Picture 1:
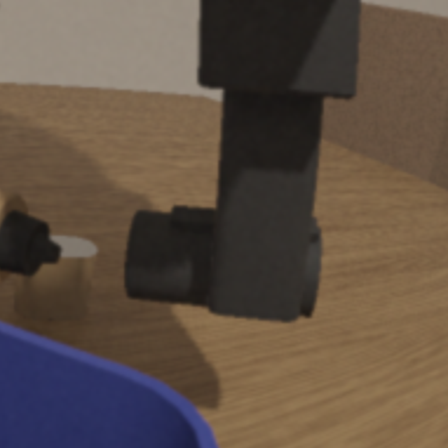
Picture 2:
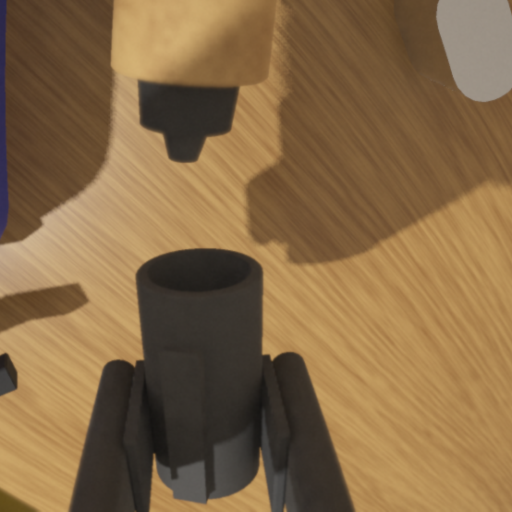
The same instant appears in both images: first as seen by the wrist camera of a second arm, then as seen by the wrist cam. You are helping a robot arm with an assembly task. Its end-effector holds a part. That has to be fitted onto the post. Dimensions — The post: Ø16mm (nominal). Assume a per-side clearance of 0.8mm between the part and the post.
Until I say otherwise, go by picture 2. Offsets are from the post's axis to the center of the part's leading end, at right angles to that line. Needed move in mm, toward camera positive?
-3.9 mm
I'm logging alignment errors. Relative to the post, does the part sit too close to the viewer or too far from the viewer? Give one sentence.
It sits too close to the viewer.
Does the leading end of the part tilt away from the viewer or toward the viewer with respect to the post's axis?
Away
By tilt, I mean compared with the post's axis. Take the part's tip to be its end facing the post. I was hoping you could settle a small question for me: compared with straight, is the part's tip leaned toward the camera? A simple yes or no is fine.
No
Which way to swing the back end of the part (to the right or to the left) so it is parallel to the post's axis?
Left
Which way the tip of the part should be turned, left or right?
It should be turned to the right.
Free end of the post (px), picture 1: (57, 255)
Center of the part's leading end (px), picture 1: (133, 254)
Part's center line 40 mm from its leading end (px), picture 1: (299, 270)
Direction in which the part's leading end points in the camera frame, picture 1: [-0.96, -0.09, 0.28]
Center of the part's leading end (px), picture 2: (199, 269)
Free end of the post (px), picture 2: (183, 158)
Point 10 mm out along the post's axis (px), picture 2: (179, 215)
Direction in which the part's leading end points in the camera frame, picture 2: [-0.04, -0.94, -0.34]
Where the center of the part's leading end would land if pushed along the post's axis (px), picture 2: (208, 168)
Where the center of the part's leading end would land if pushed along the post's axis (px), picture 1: (66, 235)
